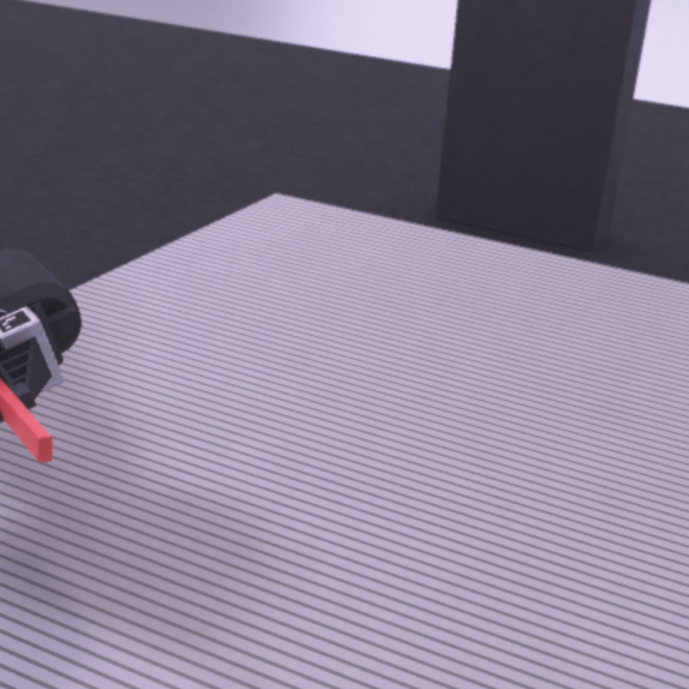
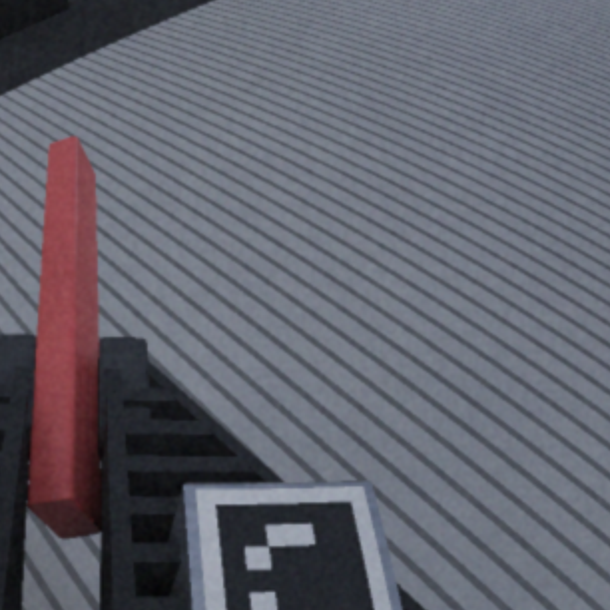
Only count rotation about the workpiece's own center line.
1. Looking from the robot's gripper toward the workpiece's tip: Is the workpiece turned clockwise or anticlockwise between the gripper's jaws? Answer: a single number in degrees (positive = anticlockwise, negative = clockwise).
+23.1
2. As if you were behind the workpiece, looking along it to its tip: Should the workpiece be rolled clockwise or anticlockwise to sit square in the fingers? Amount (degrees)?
clockwise, 23.1°
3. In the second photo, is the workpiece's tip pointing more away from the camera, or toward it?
away
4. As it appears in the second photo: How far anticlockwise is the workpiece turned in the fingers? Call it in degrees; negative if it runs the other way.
+23.1
